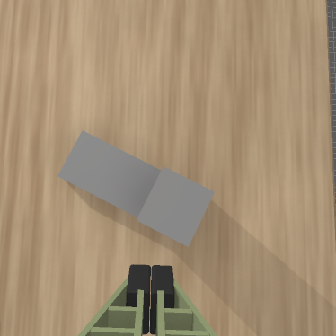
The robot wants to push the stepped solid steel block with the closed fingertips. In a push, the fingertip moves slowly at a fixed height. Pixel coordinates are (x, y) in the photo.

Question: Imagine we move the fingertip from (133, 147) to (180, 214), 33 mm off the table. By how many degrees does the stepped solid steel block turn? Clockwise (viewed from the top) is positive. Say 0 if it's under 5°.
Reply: 32
